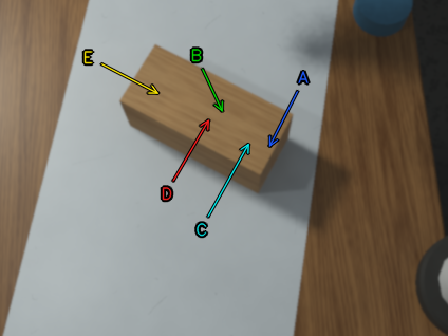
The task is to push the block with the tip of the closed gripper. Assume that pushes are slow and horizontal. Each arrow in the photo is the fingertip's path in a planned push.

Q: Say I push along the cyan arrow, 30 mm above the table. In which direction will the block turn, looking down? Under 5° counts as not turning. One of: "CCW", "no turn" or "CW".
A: CCW
